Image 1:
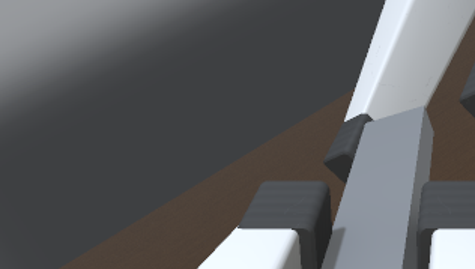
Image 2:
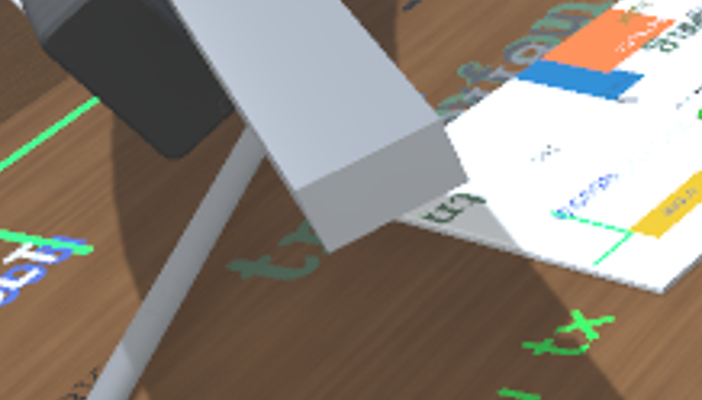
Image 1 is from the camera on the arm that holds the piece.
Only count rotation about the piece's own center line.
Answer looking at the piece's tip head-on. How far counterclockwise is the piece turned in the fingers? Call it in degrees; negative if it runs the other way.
-18
